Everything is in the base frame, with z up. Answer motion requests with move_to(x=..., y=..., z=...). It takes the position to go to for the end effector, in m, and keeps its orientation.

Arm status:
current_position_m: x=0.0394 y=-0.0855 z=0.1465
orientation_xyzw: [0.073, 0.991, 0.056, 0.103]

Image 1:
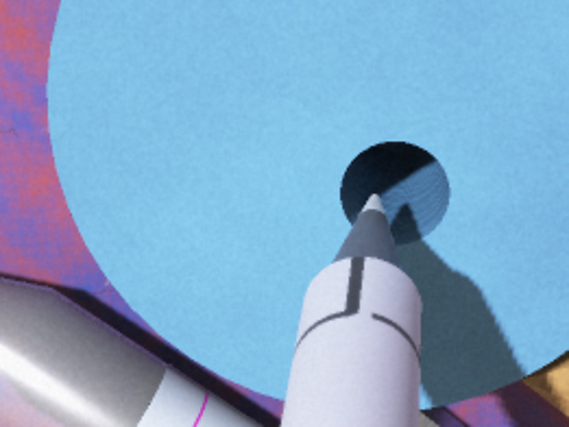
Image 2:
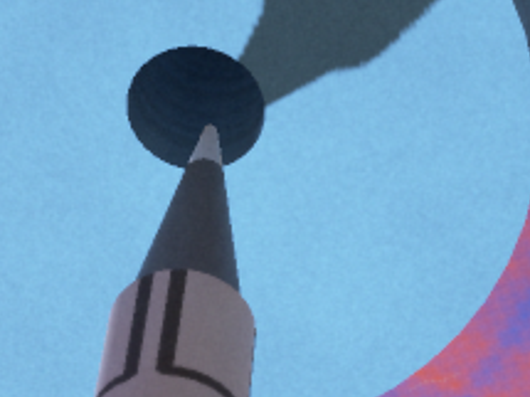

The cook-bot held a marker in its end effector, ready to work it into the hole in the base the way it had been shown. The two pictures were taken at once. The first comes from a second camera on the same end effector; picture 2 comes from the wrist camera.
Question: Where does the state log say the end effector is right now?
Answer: x=0.0394 y=-0.0855 z=0.1465
